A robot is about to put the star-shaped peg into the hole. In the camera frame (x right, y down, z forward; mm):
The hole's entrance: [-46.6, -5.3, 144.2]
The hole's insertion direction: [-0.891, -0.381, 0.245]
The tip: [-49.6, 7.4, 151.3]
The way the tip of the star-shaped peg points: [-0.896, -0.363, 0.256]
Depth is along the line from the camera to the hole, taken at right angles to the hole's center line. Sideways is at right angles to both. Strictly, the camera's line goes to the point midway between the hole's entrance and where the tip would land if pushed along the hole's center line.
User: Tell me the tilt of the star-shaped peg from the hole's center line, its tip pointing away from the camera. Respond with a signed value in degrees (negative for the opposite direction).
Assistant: +1
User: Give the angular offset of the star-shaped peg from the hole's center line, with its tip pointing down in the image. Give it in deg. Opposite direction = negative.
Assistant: +1
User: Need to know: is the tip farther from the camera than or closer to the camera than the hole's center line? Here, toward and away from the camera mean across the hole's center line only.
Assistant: farther
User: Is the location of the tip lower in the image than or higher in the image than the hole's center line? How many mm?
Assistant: lower, 11.6 mm
